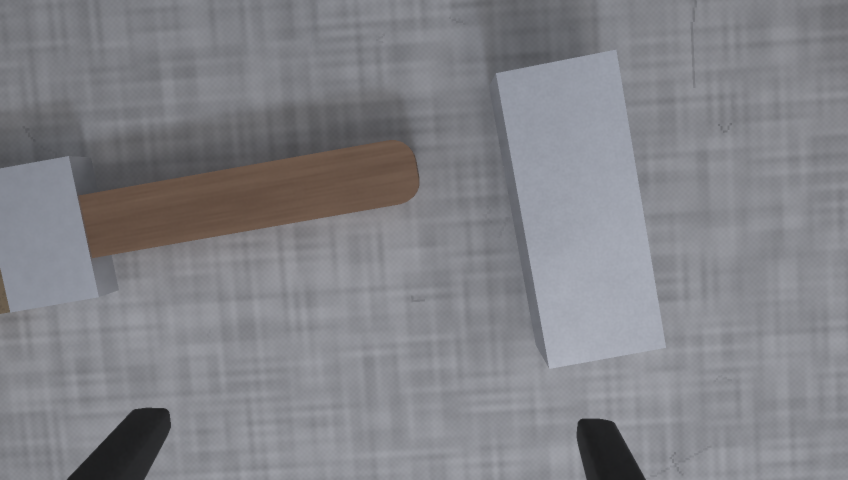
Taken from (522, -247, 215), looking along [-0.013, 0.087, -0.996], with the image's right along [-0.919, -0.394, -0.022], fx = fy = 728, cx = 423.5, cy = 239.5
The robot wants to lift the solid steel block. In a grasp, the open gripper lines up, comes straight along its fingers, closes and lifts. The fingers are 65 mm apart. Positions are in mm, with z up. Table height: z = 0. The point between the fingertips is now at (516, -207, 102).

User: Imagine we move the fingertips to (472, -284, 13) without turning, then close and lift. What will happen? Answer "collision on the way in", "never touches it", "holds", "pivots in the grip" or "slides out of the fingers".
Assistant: collision on the way in

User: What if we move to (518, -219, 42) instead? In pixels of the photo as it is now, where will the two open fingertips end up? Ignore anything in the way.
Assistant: (271, 289) and (541, 295)

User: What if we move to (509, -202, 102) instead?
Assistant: (199, 462) and (604, 473)

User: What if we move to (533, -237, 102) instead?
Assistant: (142, 200) and (559, 208)

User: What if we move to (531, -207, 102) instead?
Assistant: (82, 382) and (488, 391)

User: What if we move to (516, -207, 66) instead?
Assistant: (233, 362) and (544, 369)
